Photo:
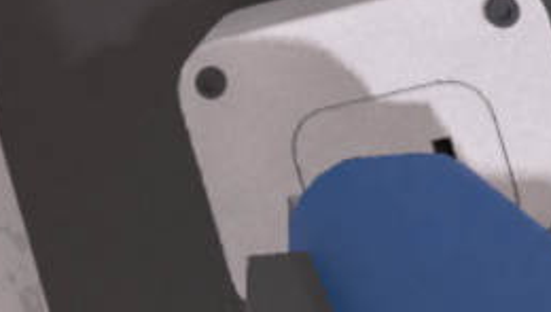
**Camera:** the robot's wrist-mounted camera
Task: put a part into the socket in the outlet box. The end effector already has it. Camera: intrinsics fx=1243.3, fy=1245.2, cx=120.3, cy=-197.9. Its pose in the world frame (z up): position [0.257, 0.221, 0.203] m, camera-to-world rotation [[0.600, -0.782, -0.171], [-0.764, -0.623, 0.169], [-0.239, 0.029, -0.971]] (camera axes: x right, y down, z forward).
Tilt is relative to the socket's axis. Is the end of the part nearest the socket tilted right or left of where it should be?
left
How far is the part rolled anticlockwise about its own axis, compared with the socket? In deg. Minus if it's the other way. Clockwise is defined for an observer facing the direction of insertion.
-14.8
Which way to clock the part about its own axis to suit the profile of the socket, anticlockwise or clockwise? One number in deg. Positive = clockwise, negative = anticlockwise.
-14.8
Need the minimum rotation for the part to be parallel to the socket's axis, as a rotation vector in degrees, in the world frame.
[-17, -13, 0]
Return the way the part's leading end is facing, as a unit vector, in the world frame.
[-0.22, 0.28, -0.93]
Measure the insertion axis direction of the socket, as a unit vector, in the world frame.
[0.00, 0.00, -1.00]
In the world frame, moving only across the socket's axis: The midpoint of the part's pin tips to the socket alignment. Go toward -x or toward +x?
+x
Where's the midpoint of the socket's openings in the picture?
[403, 174]
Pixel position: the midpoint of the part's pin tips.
[342, 214]
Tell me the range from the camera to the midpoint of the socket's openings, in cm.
18.4 cm
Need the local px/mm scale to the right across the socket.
7.5
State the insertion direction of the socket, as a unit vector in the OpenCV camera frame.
[0.24, -0.03, 0.97]
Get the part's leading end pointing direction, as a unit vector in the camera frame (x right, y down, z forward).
[-0.12, -0.03, 0.99]
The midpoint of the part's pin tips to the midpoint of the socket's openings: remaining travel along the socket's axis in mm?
17.4 mm
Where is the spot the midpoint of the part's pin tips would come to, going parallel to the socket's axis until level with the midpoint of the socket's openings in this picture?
[350, 170]
